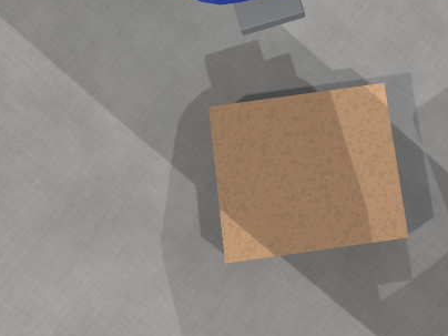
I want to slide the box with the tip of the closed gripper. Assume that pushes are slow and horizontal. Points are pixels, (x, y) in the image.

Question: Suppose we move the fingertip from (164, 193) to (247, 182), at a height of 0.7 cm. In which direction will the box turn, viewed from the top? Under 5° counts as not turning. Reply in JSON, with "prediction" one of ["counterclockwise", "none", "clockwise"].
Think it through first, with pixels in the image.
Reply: In the image, it goes mostly right.
The center of mass is at (307, 173).
The push's line passes through the center of mass.
Pushing right, through the center of mass, slides it with almost no turn.
Answer: {"prediction": "none"}
